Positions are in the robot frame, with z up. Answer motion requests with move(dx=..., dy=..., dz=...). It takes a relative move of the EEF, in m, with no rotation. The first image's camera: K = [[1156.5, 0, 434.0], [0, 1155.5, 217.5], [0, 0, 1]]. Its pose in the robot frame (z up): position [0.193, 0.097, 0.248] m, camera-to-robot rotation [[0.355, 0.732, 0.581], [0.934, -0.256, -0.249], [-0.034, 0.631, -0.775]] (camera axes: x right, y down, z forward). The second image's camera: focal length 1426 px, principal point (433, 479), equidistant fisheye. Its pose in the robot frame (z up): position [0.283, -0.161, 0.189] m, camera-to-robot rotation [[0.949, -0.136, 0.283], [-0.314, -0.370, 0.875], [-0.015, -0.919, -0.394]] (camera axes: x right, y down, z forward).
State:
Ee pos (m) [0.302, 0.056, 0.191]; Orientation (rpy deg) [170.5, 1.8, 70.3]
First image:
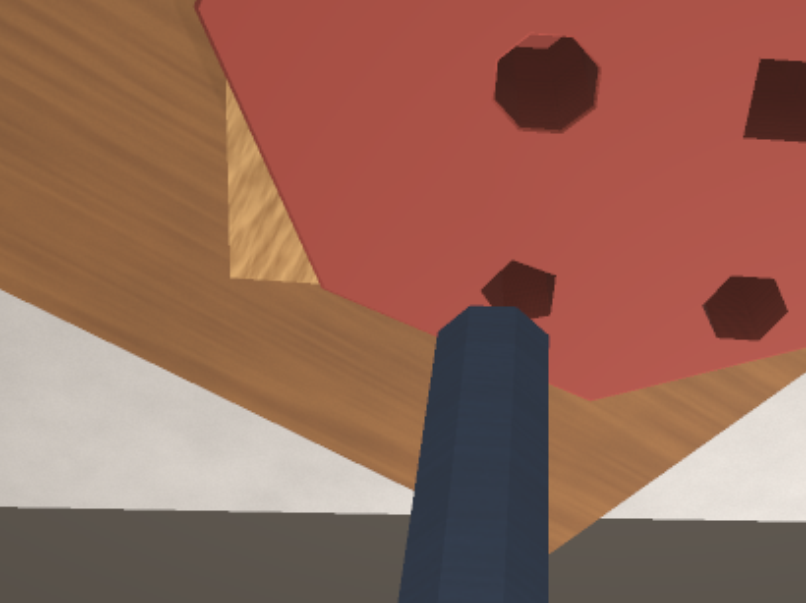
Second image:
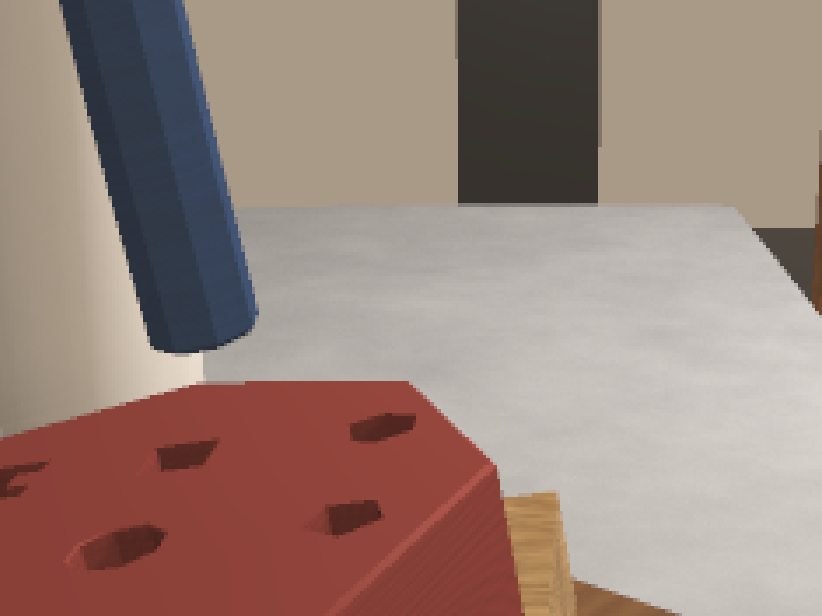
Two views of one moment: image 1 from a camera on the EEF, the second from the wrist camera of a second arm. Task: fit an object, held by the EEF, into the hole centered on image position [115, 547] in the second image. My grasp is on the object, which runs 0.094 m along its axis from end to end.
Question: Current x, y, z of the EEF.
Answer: [0.302, 0.056, 0.191]
